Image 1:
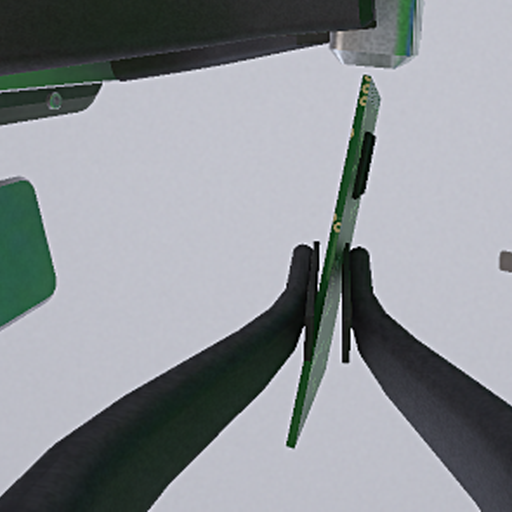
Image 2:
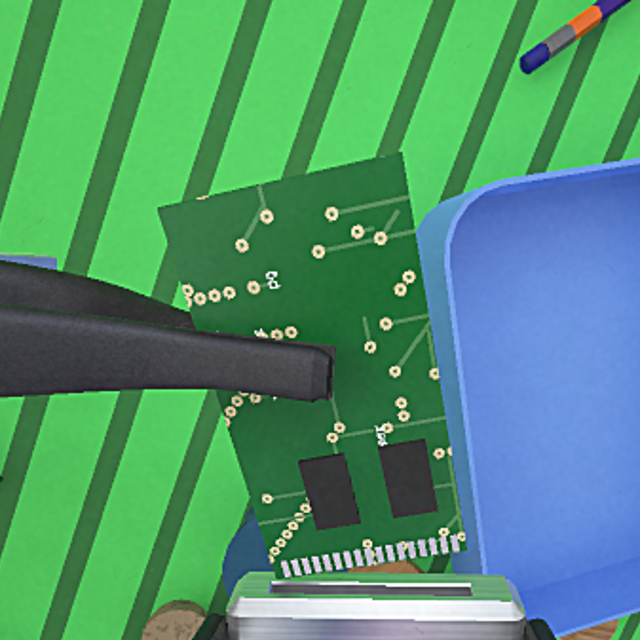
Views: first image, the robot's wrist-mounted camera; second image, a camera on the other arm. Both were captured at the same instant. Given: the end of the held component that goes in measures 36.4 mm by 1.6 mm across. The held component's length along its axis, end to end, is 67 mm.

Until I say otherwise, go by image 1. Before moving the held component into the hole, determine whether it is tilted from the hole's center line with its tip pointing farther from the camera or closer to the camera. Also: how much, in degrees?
farther, 11°
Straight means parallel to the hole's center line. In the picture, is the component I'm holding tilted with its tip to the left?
No
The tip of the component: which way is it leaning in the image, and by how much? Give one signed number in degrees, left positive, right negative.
-6°
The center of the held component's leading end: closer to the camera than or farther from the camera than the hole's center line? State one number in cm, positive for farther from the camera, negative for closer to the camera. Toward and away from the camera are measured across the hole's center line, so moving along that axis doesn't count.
-0.01
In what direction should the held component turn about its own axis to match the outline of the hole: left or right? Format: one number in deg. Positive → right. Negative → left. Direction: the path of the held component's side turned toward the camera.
-1
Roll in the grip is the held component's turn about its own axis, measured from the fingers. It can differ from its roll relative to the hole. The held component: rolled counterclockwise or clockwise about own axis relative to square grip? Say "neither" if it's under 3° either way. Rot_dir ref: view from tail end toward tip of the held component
counterclockwise
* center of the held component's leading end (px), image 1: [373, 87]
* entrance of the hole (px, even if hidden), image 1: [376, 62]
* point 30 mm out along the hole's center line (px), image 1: [363, 196]
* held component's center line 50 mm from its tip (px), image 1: [326, 318]
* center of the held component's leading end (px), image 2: [370, 563]
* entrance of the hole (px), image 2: [370, 588]
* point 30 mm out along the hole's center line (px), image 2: [371, 440]
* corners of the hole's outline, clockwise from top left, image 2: [272, 582], [470, 585], [472, 595], [269, 592]
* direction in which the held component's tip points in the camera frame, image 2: [0.20, 0.90, 0.40]
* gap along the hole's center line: 0.55 cm
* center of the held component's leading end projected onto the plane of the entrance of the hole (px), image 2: [370, 588]
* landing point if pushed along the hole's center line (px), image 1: [375, 62]
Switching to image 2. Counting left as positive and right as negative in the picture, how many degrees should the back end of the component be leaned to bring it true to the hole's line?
-12°
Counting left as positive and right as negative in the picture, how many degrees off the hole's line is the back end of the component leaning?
12°
